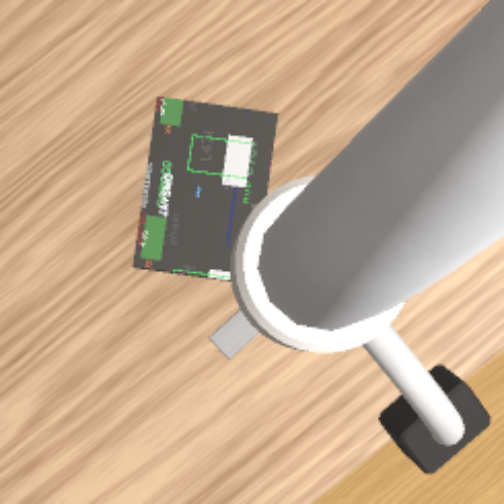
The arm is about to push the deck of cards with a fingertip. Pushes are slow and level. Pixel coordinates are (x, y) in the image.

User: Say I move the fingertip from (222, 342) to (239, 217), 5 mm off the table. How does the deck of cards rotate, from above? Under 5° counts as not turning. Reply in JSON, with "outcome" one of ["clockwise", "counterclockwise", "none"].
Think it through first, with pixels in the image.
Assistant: In the image, it goes mostly up.
The center of mass is at (205, 191).
The push's line passes right of the center of mass.
Pushing up, right of the center of mass, turns it counterclockwise.
Answer: {"outcome": "counterclockwise"}
